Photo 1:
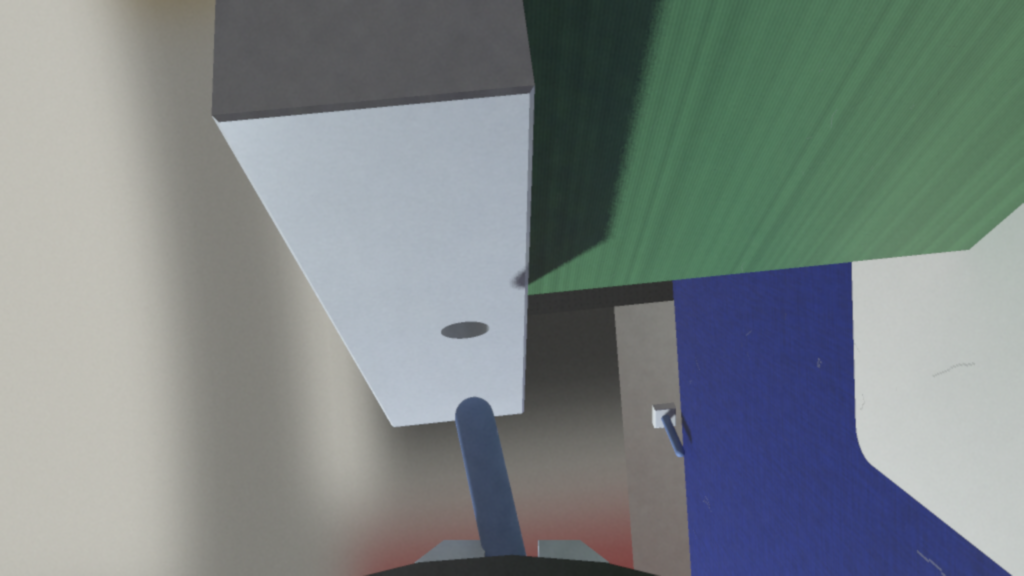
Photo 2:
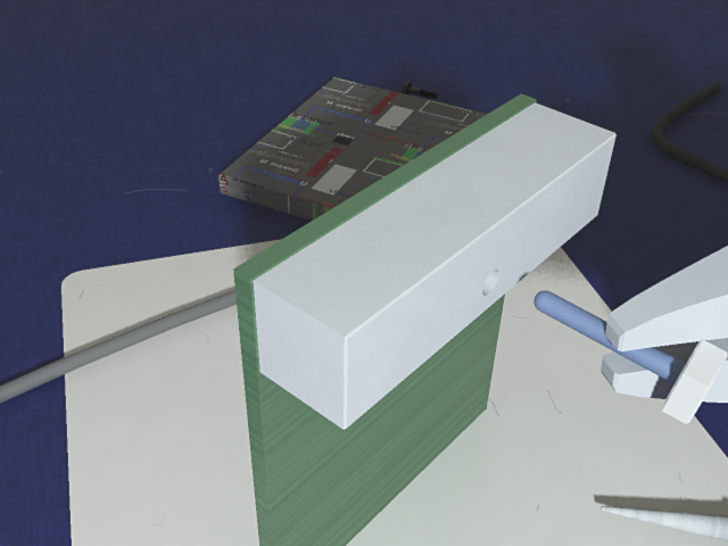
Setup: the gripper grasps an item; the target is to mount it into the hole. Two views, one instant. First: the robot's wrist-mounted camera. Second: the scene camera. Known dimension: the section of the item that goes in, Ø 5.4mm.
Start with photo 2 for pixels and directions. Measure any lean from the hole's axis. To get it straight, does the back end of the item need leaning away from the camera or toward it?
Toward the camera
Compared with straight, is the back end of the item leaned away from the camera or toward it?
Away from the camera
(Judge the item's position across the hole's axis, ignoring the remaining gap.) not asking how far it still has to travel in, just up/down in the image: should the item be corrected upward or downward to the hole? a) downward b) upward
a
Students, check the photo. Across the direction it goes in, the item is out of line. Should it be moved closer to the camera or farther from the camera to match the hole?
Closer
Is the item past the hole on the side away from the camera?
Yes
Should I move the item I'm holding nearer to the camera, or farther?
I should move it nearer.
